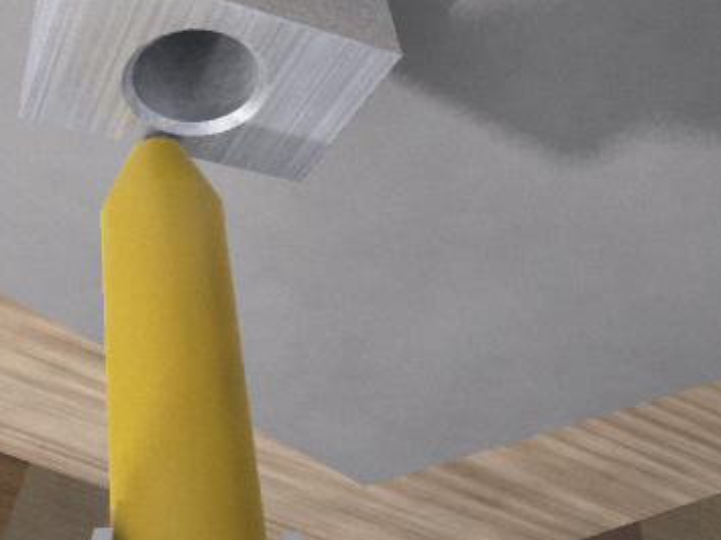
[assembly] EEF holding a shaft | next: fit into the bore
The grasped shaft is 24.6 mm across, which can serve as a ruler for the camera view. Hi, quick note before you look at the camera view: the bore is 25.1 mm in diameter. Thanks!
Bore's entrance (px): (195, 86)
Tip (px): (157, 152)
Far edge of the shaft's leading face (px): (157, 166)
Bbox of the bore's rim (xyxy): [131, 36, 259, 129]
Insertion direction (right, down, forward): [-0.04, -0.78, 0.62]
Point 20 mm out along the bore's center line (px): (199, 164)
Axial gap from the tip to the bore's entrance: 2 mm
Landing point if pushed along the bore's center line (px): (157, 145)

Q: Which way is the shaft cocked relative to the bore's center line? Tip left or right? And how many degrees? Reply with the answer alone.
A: Left, 4 deg

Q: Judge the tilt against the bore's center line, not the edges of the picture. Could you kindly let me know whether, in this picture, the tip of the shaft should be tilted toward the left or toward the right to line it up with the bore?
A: The tip should be tilted toward the right.

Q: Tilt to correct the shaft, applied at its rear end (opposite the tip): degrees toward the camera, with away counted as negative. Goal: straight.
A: 6°

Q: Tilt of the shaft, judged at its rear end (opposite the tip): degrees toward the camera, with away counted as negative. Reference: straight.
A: -6°

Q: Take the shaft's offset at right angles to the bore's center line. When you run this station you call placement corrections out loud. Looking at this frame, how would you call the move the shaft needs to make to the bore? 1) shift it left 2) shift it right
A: 2

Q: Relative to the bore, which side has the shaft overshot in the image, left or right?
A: Left

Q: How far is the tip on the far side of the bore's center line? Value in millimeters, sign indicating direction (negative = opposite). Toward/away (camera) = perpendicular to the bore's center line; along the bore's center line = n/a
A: 17
